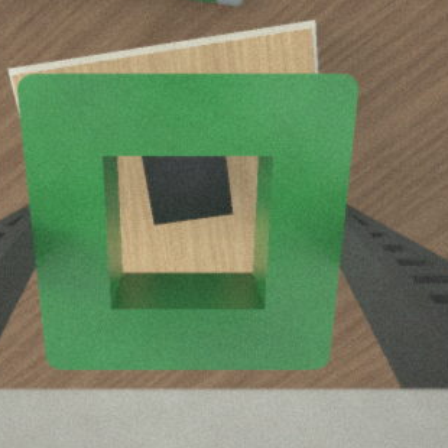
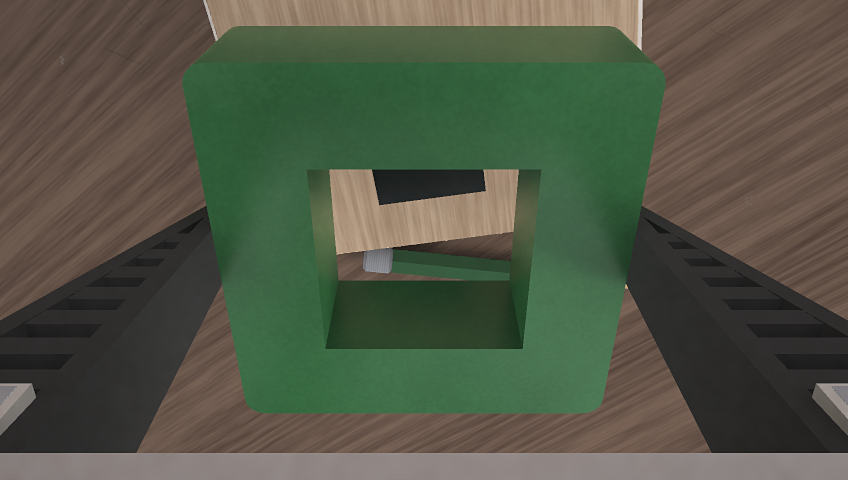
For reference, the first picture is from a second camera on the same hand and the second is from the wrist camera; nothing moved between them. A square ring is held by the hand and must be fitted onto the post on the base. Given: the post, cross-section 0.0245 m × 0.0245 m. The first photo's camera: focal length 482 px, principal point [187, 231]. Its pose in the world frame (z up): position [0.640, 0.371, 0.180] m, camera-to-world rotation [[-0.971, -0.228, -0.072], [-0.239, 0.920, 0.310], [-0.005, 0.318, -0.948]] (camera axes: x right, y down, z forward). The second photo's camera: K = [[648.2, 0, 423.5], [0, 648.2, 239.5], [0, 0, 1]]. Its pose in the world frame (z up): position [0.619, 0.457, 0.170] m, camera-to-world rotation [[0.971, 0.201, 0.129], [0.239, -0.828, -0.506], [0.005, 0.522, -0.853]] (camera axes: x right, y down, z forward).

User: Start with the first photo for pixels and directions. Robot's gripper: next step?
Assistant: Roll the square ring 8.4 deg counterclockwise, as seen from its tail end. Then push it straight on.
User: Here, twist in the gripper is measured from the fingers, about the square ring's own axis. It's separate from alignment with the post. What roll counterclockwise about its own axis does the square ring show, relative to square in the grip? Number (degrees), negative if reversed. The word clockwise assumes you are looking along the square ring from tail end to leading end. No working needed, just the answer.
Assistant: 0.0
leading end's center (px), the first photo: [187, 210]
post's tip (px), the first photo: [187, 181]
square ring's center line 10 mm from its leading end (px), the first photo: [187, 222]
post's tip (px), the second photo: [424, 148]
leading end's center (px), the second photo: [424, 205]
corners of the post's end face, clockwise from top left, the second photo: [358, 103], [474, 86], [485, 191], [379, 205]
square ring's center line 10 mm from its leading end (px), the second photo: [424, 233]
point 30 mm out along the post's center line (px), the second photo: [425, 216]
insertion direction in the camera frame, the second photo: [0.00, -0.52, 0.85]
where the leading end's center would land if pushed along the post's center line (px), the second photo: [423, 144]
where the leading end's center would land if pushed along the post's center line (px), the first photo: [188, 184]
